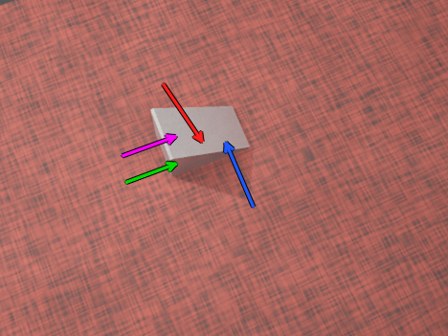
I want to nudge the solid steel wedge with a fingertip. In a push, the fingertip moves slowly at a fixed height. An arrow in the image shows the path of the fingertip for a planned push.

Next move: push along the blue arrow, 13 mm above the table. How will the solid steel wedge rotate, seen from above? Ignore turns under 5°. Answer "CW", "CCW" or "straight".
CCW
